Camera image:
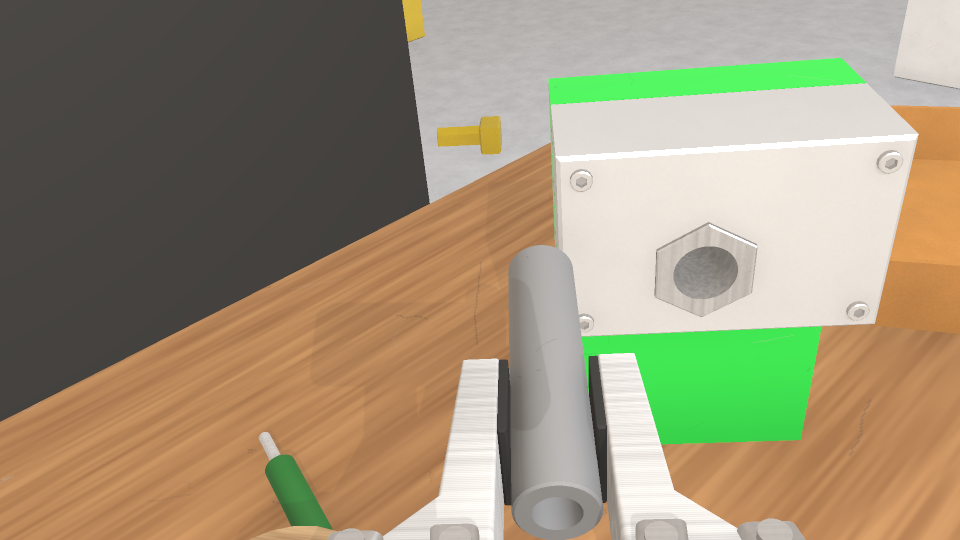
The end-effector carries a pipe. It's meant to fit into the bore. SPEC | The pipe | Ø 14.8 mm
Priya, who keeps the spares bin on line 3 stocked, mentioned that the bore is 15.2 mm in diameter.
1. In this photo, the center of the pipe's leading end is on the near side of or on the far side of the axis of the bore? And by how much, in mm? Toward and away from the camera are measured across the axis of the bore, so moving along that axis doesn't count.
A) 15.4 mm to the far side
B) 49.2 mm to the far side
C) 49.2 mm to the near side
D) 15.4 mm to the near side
D
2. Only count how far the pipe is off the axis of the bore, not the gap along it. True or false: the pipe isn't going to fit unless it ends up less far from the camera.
False
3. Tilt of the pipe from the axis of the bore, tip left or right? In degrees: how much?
0°
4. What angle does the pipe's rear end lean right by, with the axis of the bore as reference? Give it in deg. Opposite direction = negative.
0
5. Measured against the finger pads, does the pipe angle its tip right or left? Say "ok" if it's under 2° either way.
ok
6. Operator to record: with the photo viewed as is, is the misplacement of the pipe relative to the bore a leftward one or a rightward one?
Leftward
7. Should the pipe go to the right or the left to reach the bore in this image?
The right
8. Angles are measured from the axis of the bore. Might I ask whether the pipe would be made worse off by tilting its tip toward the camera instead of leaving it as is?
Yes
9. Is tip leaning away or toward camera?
toward
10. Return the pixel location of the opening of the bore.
(705, 273)
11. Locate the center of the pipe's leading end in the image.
(540, 272)
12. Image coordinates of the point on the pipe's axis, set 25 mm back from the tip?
(545, 344)
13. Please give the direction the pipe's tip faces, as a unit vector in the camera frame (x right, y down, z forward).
[0.03, -0.59, 0.81]
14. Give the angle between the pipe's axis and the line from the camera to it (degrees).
36
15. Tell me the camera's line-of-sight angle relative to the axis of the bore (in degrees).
36
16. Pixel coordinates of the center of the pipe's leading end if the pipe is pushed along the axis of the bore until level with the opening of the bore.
(539, 251)
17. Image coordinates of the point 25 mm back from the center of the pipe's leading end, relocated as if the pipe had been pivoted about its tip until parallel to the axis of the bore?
(543, 340)
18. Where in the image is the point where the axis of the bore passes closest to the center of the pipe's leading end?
(713, 294)
